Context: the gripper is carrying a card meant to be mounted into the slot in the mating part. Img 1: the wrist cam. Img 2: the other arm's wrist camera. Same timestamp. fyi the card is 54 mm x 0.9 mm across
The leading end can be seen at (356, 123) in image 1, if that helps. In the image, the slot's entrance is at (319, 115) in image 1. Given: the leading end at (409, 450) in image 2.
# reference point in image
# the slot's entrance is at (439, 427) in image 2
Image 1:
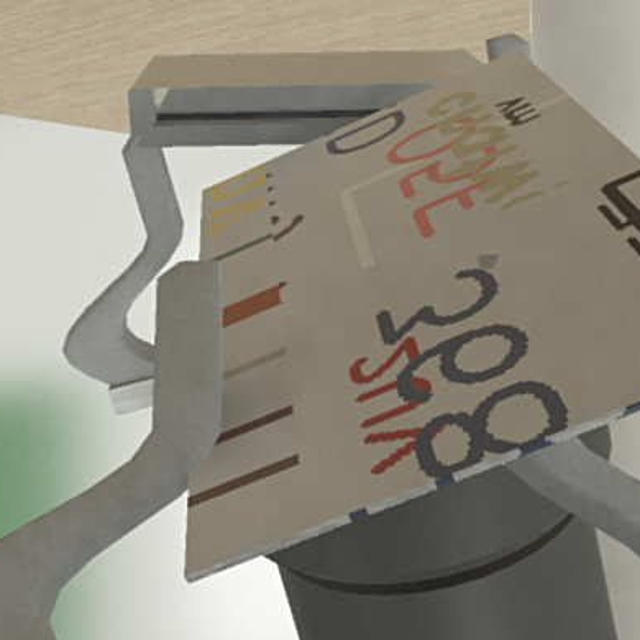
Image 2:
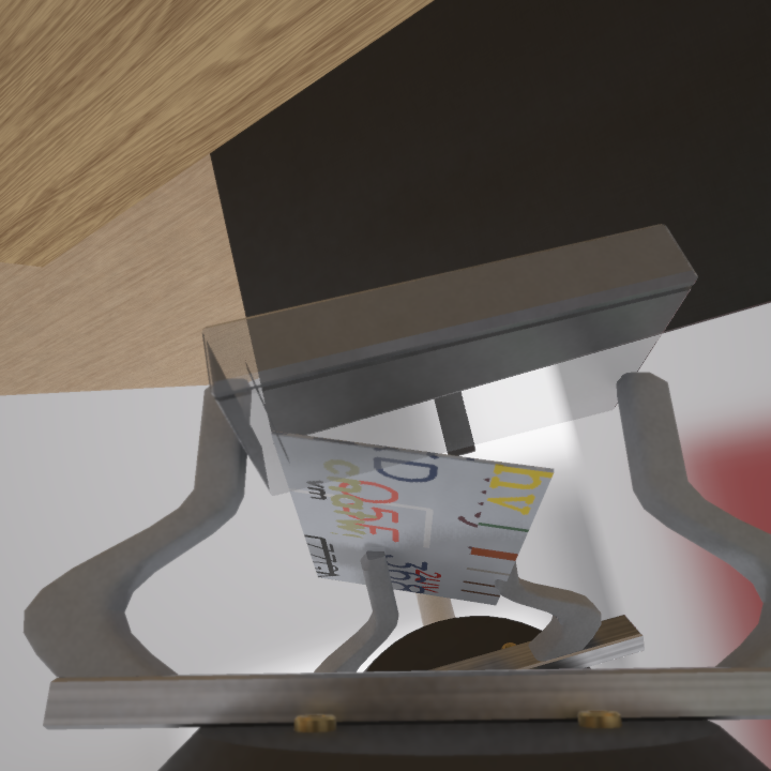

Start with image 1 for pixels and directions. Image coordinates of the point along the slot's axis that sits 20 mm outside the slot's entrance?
(326, 143)
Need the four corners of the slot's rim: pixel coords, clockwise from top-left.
(161, 114), (477, 108), (476, 115), (162, 122)
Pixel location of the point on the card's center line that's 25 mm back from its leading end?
(380, 181)
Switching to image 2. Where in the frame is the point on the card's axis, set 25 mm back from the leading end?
(408, 505)
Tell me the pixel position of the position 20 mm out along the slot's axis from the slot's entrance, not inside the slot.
(435, 467)
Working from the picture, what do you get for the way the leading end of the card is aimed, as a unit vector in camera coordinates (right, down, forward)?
[-0.02, -0.57, -0.82]
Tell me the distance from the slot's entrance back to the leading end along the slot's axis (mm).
8.2 mm
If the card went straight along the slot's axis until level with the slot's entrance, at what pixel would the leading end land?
(409, 433)
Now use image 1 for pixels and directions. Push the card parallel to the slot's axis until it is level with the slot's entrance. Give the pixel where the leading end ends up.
(352, 113)
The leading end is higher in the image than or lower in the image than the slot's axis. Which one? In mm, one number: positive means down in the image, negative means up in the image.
-0.3
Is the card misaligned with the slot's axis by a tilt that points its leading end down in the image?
no
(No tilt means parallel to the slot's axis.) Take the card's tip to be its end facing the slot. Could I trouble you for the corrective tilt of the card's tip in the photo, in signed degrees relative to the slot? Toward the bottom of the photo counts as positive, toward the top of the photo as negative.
+5.9°
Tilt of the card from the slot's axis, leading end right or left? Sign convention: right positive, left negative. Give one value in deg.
-2.4
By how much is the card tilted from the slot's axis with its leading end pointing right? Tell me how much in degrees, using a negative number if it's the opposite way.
-2.4
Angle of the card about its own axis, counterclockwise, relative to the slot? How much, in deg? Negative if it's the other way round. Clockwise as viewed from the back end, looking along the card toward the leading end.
+23.5
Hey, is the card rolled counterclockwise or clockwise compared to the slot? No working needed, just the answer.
counterclockwise
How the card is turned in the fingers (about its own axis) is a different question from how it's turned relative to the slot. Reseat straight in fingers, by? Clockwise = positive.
+23.4°
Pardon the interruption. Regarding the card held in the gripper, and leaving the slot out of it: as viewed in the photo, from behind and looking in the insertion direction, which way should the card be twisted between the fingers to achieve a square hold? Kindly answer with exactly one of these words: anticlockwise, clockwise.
clockwise
